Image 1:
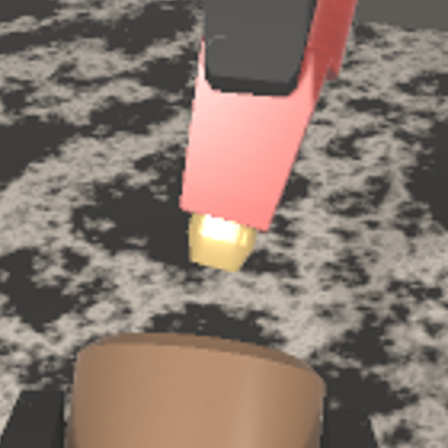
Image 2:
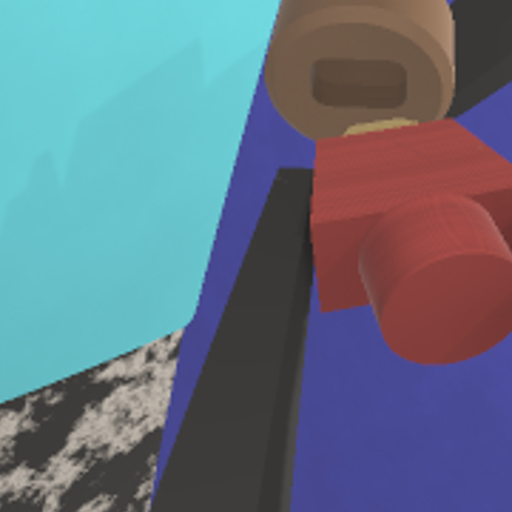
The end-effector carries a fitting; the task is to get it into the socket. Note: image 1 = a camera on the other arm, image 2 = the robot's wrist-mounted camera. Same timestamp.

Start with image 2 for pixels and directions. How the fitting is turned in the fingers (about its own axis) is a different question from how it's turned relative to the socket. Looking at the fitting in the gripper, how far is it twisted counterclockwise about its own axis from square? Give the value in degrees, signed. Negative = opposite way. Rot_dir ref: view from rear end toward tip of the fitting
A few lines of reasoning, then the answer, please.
Across its tip, its midline runs from [346, 142] to [407, 132]
Square in the fingers, that would run from [346, 140] to [407, 133]
So it's rolled about 3° counterclockwise
Answer: 3
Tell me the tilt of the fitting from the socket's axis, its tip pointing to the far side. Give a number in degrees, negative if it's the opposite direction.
11
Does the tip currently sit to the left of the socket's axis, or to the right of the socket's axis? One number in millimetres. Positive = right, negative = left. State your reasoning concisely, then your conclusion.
Tip at [377, 137], socket at [358, 84]
Gap along the axis ≈ 12.4 mm
Pushed straight in, it lands at [381, 90]
Its miss has a component of 23.1 px right
Scale that way ≈ 5.69 px/mm
Offset = 23.1 / 5.69 = 4.1 mm
Answer: 4.1
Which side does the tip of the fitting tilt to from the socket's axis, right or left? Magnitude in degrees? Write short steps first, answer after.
Tip at [377, 137]
30 mm back along its center line: [427, 250]
If it were straight, that would be at [365, 276]
The difference has a component of 58.5 px right
At about 7.09 px/mm, that's 58.5 / 7.09 = 8.3 mm
Its rear end leans asin(8.3 / 30) = 16° that way, so its tip points left
Answer: 16° left
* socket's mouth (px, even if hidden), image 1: [213, 360]
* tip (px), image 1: [214, 266]
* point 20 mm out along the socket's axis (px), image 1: [229, 225]
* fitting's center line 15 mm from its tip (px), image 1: [242, 162]
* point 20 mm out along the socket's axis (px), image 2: [349, 162]
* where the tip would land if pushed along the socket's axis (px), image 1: [204, 353]
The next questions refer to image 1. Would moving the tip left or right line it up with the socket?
right
